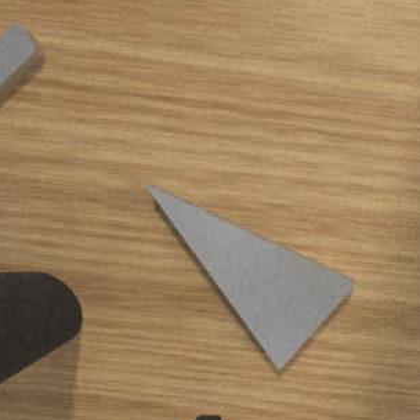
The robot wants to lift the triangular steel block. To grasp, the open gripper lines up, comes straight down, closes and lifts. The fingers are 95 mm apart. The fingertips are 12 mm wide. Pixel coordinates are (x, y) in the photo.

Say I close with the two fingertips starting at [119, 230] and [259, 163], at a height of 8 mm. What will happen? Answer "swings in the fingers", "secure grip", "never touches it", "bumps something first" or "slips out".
swings in the fingers
